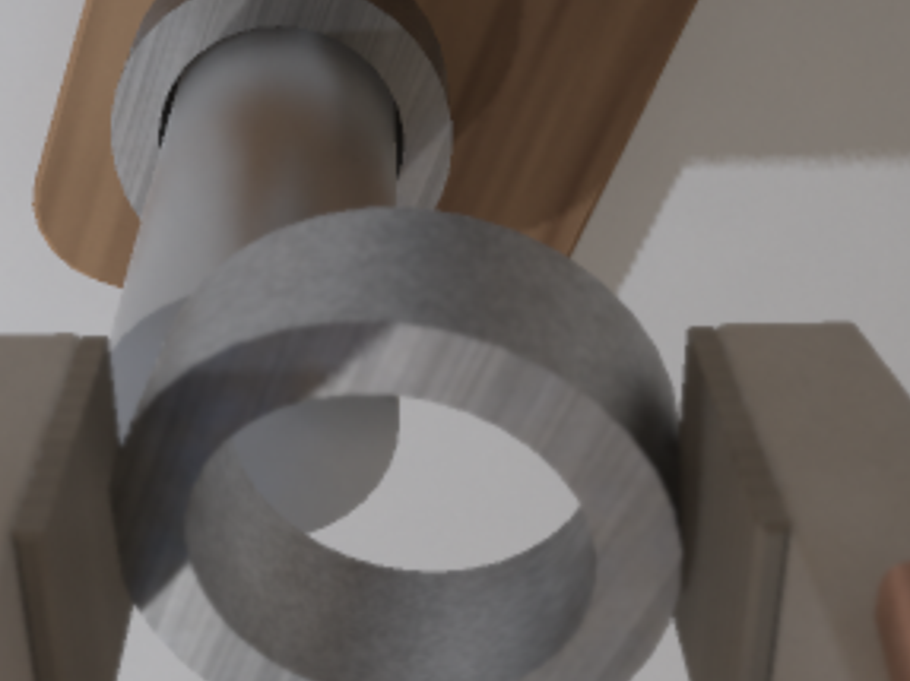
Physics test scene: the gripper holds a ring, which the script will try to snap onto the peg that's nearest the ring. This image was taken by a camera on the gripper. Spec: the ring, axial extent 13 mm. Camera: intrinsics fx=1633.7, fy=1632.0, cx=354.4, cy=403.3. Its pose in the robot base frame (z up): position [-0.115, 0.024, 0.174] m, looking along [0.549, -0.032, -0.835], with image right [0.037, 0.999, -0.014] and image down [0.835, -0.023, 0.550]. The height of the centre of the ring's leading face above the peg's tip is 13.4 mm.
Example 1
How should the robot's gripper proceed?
Tilt the ring's back end 8 degrees to the right and 5 degrees nearer to the camera, pivoting on its leading end. Move the ring 12 mm to the left and 9 mm further from the camera. Then push it straight on.
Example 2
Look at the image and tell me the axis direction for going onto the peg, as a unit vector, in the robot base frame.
[0.00, 0.00, -1.00]
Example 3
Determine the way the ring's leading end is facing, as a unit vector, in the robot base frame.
[-0.07, 0.14, -0.99]
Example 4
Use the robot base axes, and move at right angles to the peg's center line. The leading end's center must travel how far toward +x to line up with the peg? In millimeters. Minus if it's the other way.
8
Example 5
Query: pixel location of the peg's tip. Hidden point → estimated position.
(246, 422)
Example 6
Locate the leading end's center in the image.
(412, 432)
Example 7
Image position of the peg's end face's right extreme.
(399, 430)
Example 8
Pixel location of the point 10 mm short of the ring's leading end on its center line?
(393, 532)
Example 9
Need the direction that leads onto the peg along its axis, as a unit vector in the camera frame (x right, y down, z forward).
[0.01, -0.55, 0.84]
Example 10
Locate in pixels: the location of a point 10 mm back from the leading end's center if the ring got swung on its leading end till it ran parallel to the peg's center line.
(415, 524)
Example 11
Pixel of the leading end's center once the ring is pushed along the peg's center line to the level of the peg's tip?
(409, 330)
